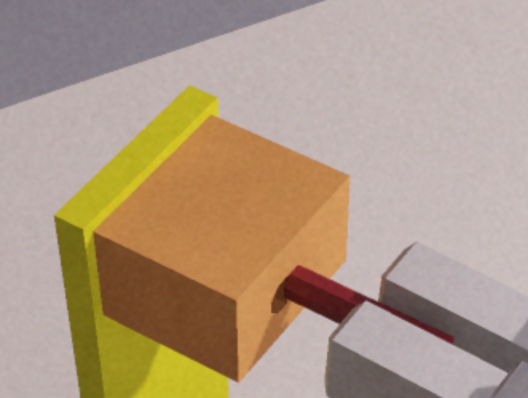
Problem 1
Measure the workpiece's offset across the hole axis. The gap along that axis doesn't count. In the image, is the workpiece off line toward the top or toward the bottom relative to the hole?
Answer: Toward the top
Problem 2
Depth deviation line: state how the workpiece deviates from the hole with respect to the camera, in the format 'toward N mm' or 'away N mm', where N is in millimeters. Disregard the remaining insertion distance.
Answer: away 2 mm
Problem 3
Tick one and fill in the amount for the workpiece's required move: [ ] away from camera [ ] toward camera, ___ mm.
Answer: Toward camera, 2 mm
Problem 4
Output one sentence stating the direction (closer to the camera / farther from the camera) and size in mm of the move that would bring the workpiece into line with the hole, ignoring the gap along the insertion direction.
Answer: Move it 2 mm closer to the camera.
